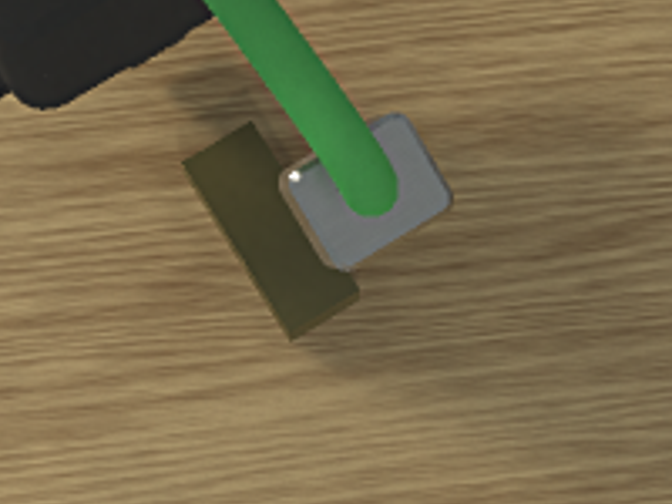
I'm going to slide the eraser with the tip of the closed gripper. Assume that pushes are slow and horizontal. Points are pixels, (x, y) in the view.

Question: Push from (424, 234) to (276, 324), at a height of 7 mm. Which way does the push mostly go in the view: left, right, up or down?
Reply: left

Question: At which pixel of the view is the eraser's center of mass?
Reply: (270, 231)

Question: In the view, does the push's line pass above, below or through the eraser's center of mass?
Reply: Below it

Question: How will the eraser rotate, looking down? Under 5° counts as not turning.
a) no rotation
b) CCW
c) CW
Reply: c
